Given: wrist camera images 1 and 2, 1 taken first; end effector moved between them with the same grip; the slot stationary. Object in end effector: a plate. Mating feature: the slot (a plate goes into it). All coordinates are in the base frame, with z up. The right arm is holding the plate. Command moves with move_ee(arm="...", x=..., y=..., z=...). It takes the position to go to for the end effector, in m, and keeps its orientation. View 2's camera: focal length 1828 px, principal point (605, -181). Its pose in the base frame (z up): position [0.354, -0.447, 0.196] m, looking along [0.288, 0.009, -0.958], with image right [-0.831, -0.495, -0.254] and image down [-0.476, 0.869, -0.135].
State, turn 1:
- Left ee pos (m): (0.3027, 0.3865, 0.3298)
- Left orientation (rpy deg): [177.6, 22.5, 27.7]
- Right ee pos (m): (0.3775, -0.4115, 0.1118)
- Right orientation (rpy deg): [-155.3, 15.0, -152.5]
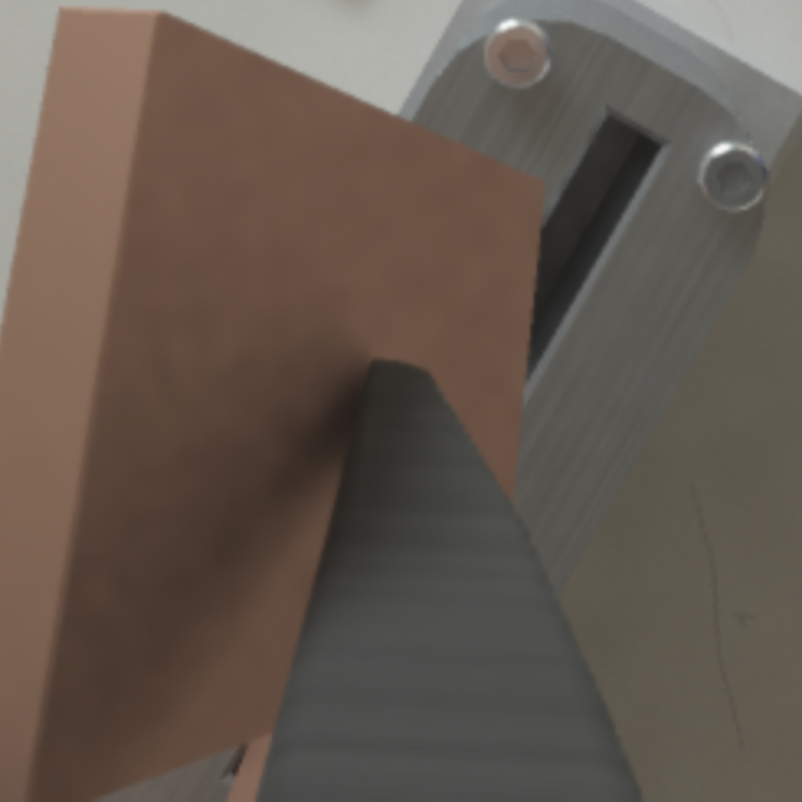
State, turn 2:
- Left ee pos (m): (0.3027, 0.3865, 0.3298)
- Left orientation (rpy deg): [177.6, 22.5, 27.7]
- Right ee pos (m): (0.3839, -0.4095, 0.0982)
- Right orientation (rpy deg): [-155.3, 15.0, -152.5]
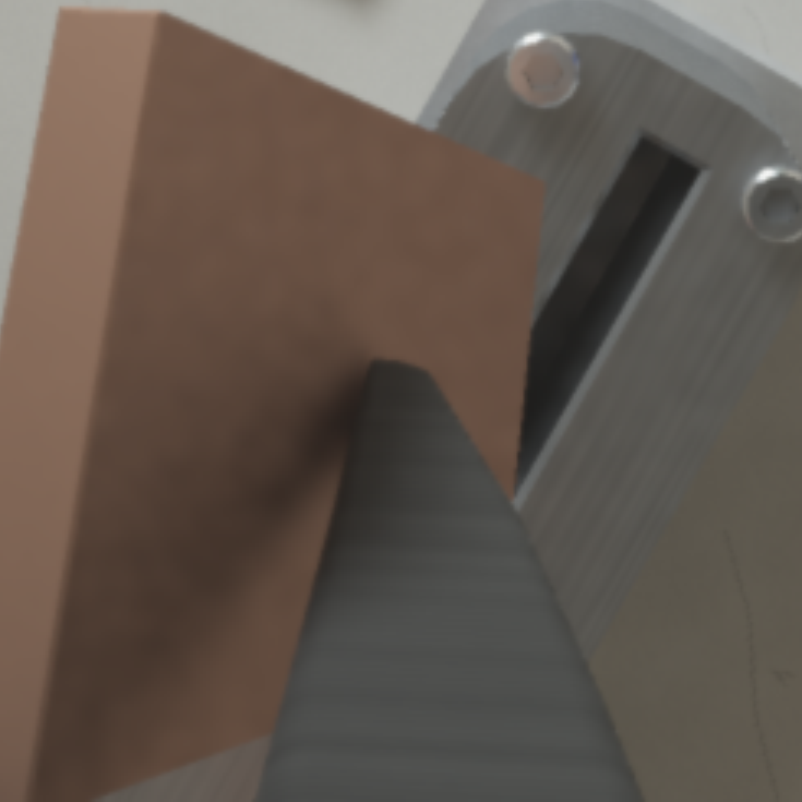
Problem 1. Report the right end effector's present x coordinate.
0.3839 m
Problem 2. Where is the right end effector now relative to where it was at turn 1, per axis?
(0.0064, 0.0020, -0.0136)
